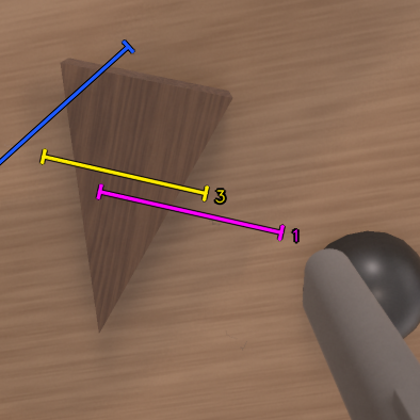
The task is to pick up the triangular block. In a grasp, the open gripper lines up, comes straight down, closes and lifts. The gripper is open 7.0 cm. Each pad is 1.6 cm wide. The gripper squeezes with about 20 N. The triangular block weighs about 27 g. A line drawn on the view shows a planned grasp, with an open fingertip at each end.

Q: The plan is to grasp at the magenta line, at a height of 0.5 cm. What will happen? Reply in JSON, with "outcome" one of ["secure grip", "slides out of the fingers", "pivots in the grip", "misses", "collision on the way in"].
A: {"outcome": "collision on the way in"}
